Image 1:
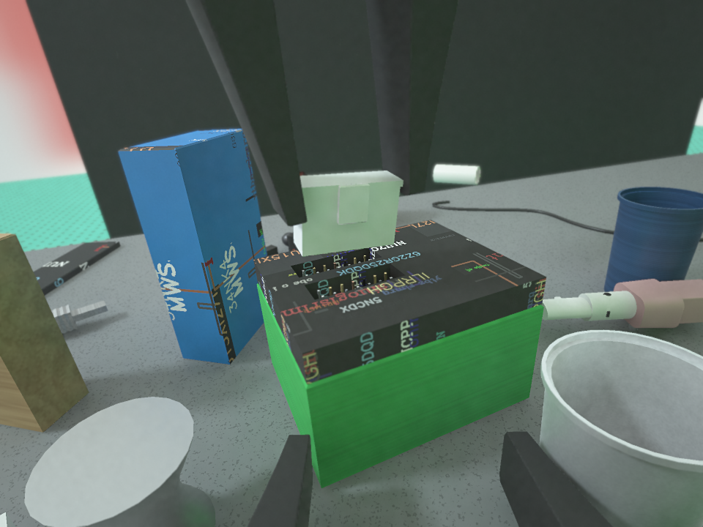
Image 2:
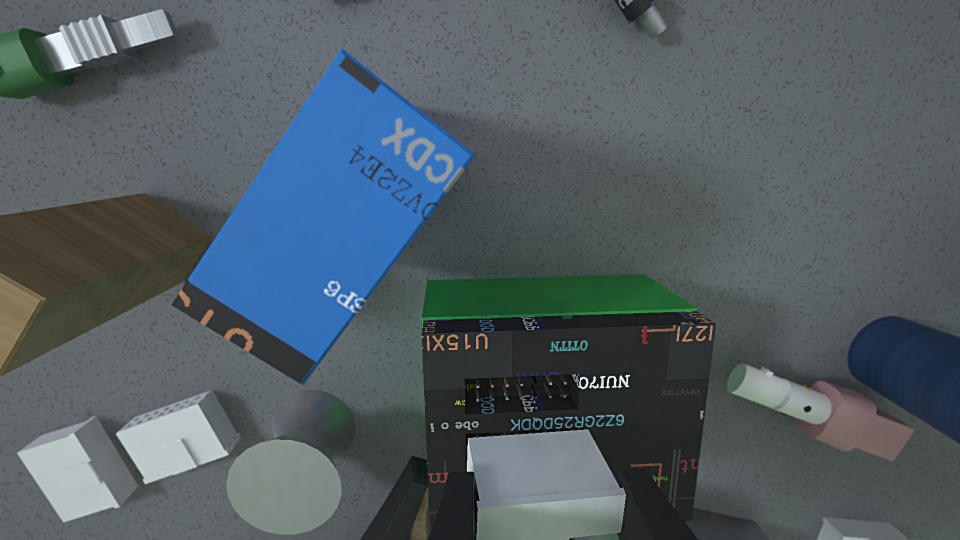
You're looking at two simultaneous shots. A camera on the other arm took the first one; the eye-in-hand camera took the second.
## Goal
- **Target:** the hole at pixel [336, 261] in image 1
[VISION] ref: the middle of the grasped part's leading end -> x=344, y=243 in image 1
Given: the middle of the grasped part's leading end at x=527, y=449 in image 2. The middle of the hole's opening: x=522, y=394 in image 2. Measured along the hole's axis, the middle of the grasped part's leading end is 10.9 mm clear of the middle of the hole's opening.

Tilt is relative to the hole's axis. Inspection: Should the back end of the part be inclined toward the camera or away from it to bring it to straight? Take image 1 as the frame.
The back end should be inclined 4° away from the camera.
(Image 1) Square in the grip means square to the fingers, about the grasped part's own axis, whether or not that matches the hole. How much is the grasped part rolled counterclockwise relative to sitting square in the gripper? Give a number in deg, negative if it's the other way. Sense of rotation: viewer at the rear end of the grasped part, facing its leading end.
-3
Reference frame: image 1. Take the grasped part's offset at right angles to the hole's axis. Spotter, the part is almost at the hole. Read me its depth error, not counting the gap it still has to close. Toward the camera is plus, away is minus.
+9.8 mm
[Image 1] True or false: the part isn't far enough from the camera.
True
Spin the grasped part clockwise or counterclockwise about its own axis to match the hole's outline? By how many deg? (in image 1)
2° counterclockwise
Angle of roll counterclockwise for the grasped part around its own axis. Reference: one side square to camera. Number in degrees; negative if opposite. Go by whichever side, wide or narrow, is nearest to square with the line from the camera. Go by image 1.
+21
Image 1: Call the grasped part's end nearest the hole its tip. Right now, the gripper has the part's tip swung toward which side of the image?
Left
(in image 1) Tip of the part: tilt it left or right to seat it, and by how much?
Right by 6°
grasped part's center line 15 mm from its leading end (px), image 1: x=346, y=202
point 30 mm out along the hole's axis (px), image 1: x=329, y=182
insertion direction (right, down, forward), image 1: [0.07, 0.90, 0.43]
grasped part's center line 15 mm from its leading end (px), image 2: x=542, y=493
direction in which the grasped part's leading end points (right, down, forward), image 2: [-0.15, -0.35, 0.93]
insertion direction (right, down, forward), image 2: [-0.07, -0.25, 0.97]
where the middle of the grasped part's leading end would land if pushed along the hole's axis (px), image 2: x=521, y=426
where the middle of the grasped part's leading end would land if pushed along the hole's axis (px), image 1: x=346, y=272
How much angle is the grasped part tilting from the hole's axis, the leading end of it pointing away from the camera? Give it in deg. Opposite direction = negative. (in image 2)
-7
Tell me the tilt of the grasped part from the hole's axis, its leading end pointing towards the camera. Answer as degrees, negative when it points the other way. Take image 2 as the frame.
+7
